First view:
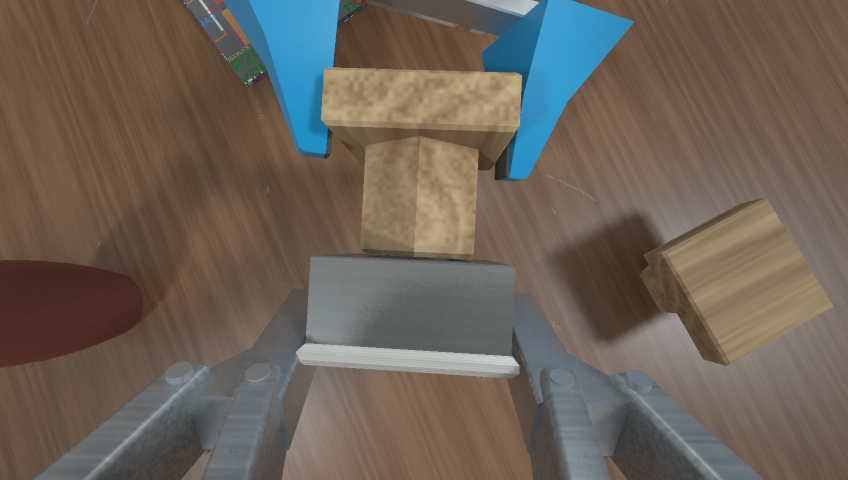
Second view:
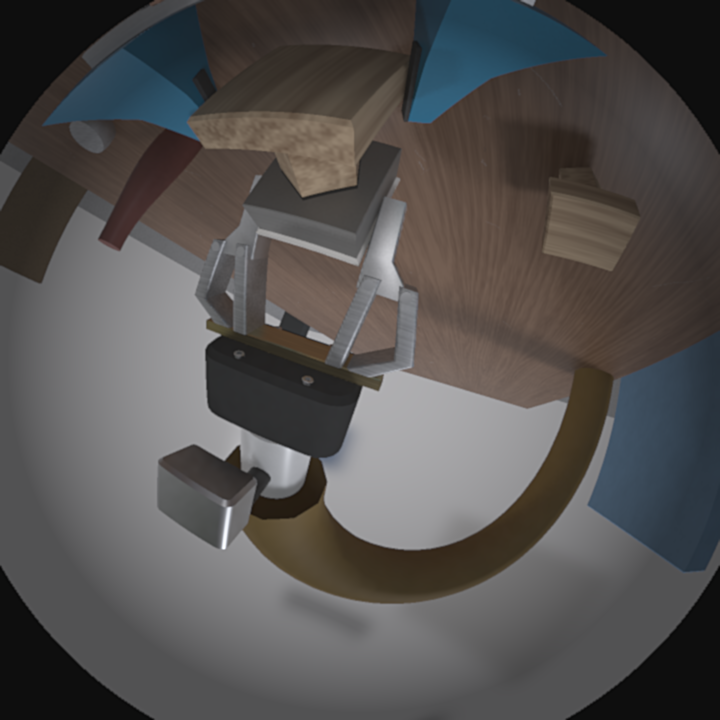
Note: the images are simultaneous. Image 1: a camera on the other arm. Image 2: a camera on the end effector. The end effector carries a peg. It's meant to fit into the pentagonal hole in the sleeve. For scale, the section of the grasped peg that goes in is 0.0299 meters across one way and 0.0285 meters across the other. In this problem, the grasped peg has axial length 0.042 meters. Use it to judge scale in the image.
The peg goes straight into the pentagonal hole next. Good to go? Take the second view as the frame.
Yes. It's lined up and straight, so push it straight in.
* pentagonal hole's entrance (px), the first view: [417, 258]
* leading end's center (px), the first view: [417, 255]
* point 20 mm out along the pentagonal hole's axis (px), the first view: [420, 186]
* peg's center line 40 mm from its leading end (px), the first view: [424, 111]
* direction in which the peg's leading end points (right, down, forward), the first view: [-0.05, 1.00, -0.02]
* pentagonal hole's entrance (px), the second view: [323, 169]
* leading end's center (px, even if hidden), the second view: [323, 168]
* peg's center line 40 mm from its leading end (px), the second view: [306, 75]
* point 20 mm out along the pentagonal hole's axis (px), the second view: [316, 129]
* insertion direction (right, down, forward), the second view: [0.00, 0.02, 1.00]
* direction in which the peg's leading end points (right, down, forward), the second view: [0.00, 0.02, 1.00]
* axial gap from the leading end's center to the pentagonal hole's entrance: 0.7 mm
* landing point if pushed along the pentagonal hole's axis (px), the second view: [323, 169]
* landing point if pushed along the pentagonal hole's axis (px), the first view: [417, 258]
